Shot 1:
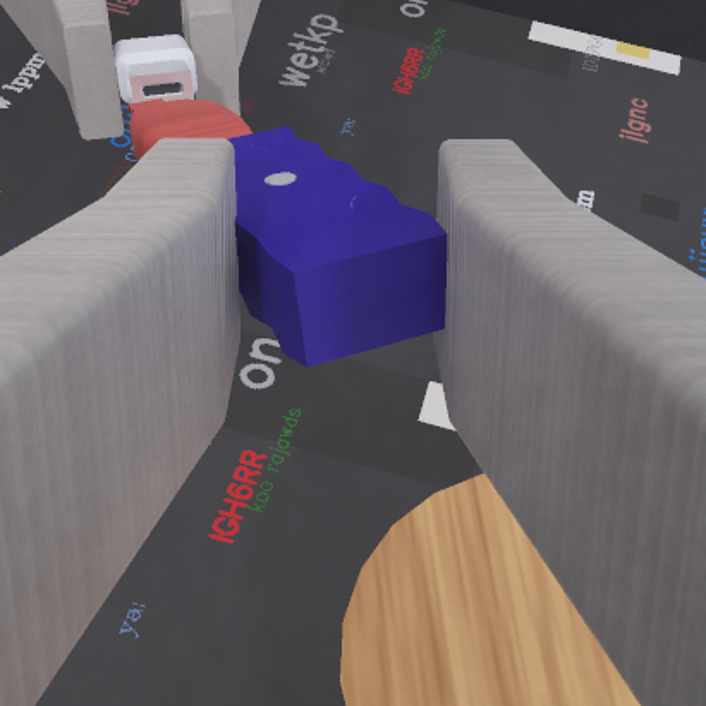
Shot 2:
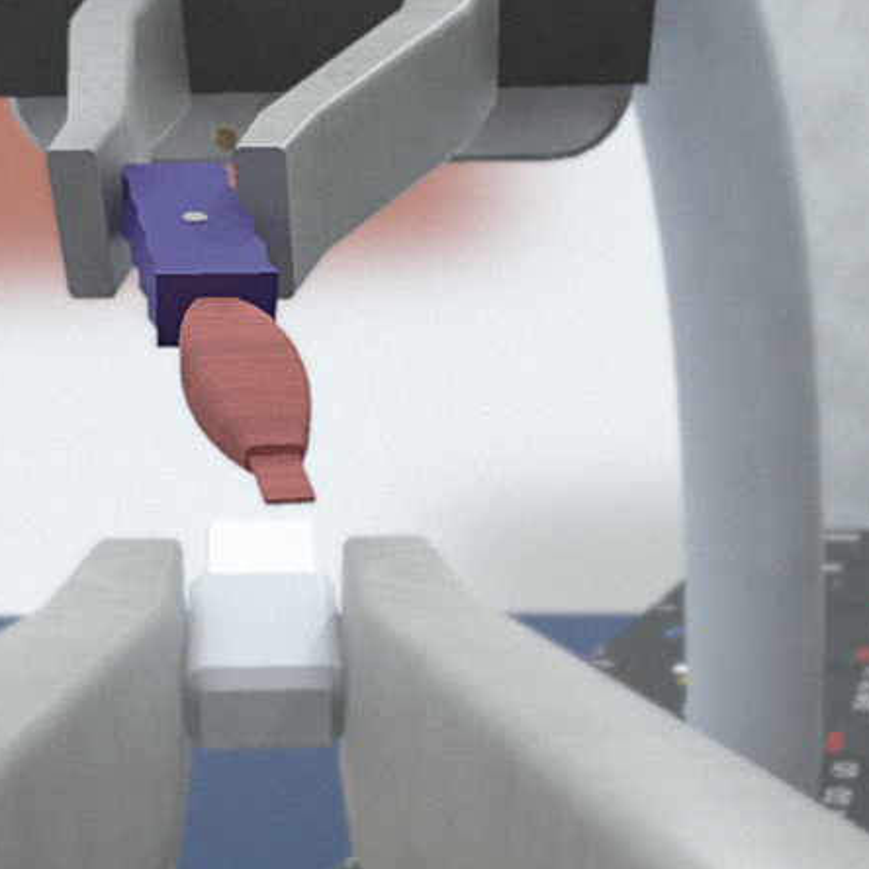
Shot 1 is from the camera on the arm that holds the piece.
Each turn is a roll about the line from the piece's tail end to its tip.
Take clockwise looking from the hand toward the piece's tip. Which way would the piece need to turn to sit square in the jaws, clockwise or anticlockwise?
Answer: clockwise
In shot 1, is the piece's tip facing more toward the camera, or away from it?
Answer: away
